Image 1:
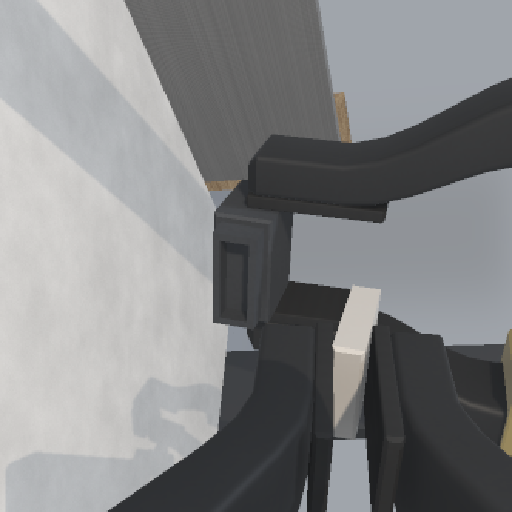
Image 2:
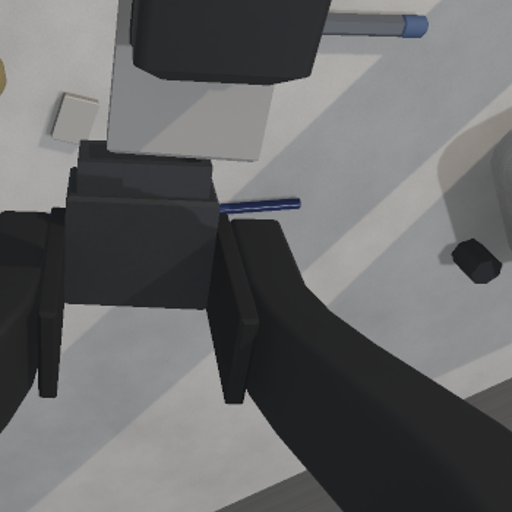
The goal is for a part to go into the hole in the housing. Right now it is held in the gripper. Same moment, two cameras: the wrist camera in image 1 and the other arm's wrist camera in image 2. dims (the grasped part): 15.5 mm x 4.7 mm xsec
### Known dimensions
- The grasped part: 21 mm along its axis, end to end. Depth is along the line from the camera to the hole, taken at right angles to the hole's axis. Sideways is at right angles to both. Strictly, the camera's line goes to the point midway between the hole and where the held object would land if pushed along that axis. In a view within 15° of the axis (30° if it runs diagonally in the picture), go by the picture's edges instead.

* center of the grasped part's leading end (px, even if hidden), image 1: x=362, y=327
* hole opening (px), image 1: x=233, y=282
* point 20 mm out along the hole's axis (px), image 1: x=197, y=338
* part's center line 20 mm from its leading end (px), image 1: x=344, y=393
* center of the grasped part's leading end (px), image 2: x=180, y=150
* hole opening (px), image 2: x=144, y=152
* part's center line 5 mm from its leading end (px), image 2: x=186, y=104
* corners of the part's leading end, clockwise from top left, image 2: x=111, y=138, x=245, y=148, x=252, y=162, x=111, y=152
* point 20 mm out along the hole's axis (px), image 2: x=154, y=13
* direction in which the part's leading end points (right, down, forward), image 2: [-0.07, 0.87, 0.49]
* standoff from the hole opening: 11.3 mm
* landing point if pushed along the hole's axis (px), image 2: x=170, y=242
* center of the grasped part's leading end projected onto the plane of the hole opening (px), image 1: x=371, y=295
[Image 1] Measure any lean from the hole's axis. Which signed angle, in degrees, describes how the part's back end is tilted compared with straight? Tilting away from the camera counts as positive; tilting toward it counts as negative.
-2°
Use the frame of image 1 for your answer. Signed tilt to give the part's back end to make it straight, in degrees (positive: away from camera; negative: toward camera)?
+2°
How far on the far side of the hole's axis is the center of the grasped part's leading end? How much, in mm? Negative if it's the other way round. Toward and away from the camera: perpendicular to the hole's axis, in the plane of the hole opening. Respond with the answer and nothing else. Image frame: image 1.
-10.0
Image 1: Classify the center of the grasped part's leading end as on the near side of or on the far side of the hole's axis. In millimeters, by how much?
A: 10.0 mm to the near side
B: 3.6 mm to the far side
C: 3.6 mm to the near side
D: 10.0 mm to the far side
A
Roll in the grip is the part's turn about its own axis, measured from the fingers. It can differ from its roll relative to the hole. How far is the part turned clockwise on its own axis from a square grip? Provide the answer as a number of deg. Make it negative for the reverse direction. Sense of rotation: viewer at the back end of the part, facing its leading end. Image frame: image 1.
0
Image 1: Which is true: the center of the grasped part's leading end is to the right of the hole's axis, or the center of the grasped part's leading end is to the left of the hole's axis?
right
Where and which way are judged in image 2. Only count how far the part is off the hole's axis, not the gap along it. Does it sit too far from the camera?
No.
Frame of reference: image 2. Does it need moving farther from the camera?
Yes.
